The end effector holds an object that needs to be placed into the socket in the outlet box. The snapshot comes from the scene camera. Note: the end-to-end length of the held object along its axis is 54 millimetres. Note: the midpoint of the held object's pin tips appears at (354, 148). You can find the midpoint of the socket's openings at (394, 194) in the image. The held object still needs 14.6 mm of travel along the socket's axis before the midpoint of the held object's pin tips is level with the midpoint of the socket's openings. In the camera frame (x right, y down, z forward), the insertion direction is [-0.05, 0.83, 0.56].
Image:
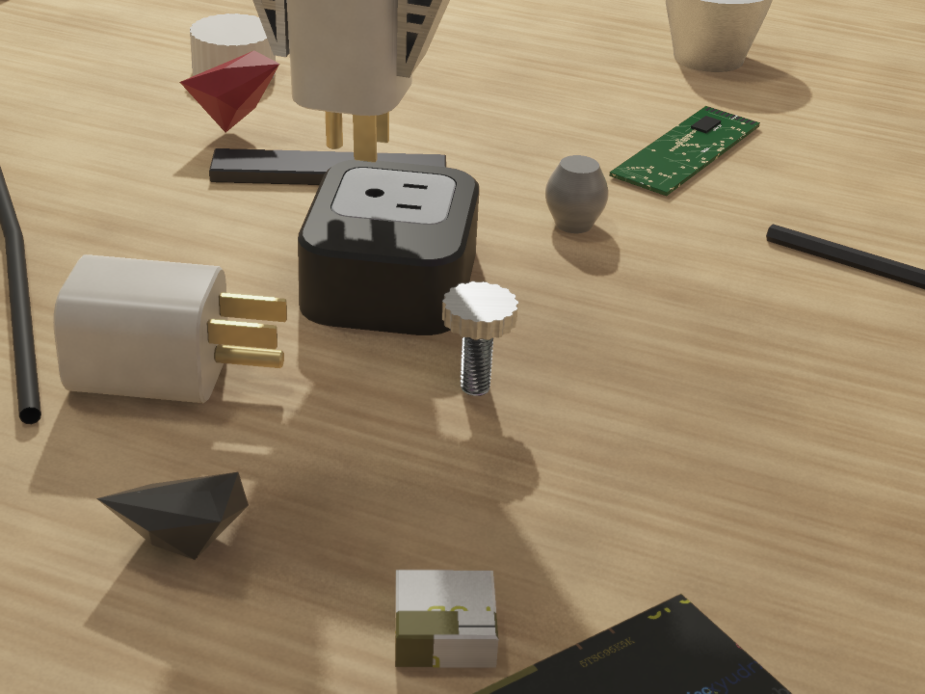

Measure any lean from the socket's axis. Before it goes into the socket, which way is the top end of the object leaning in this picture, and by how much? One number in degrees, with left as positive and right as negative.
2°
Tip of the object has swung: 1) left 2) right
2
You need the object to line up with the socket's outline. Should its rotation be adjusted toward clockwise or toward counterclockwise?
It should be adjusted toward counterclockwise.
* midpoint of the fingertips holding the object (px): (350, 54)
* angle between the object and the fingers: 3°
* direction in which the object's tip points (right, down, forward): [-0.02, 0.83, 0.56]
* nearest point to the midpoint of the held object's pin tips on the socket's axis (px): (395, 149)
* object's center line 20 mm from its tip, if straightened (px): (354, 83)
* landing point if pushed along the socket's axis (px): (354, 194)
